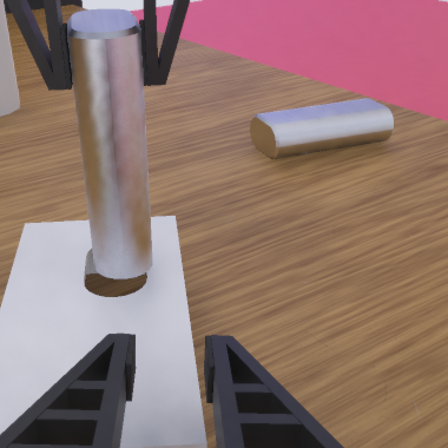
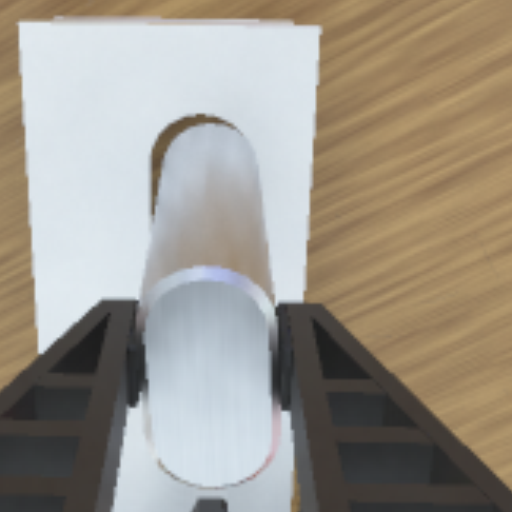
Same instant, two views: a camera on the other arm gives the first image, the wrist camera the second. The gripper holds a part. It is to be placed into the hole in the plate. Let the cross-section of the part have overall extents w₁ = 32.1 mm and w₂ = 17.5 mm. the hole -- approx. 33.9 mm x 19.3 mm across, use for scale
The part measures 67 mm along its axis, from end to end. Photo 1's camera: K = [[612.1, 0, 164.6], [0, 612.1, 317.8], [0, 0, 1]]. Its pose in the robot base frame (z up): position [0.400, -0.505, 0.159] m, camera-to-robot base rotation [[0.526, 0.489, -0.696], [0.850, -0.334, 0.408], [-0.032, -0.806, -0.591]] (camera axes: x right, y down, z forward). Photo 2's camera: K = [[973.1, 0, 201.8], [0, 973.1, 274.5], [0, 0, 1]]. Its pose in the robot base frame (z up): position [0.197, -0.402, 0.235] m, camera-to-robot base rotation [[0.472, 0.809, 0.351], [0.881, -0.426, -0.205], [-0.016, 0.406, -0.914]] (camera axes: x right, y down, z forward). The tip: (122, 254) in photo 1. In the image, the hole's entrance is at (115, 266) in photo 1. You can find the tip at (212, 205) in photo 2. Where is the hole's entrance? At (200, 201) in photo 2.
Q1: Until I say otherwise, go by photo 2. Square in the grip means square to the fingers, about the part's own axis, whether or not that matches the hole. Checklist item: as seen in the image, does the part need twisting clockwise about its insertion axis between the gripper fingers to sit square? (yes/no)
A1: Yes

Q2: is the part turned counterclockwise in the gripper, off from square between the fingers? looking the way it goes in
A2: yes

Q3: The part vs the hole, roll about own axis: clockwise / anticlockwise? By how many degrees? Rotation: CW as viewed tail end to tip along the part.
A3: anticlockwise, 4°

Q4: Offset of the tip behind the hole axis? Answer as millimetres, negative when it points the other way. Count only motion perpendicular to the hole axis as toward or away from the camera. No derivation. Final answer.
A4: -0.6
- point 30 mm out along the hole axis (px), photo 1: (107, 176)
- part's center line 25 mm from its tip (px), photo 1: (115, 178)
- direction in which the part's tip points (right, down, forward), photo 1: [0.03, 0.81, 0.59]
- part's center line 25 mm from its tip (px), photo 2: (211, 257)
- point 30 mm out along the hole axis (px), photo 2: (197, 263)
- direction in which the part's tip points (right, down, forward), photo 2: [0.02, -0.41, 0.91]
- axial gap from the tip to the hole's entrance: 3.9 mm
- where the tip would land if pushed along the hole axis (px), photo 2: (213, 198)
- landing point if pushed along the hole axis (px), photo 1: (123, 265)

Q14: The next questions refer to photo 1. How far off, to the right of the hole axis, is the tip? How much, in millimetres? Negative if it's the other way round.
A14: 2.4
